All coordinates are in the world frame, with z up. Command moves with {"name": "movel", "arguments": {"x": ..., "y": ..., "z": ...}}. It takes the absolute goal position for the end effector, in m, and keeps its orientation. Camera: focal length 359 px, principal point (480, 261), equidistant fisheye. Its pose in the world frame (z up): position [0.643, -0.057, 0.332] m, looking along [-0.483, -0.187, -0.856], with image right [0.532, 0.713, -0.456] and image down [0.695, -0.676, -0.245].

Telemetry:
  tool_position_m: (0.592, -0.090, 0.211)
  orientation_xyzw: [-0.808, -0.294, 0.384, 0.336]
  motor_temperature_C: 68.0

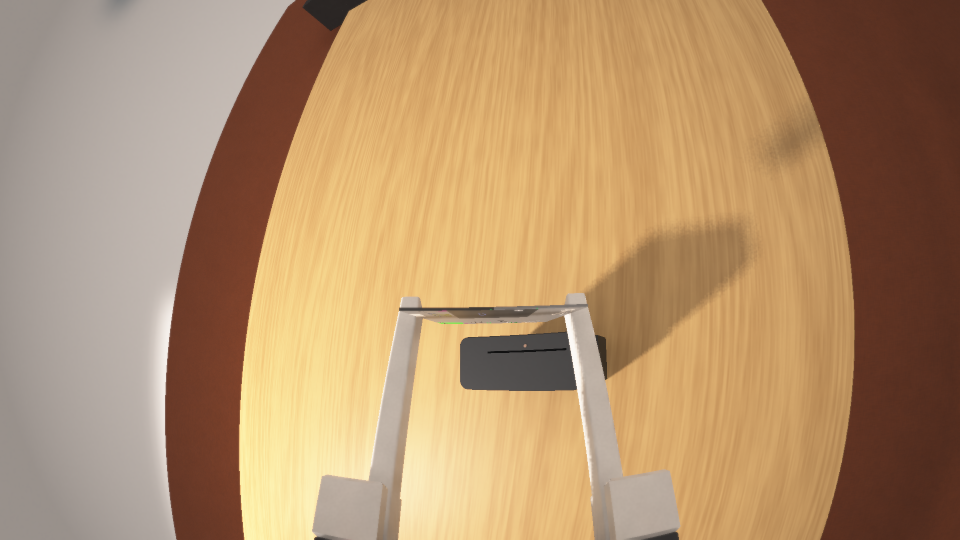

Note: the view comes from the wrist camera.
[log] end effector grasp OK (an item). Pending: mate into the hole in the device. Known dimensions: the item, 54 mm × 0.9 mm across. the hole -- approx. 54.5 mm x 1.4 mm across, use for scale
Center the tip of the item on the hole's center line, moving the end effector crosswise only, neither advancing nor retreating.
{"name": "movel", "arguments": {"x": 0.602, "y": -0.099, "z": 0.211}}
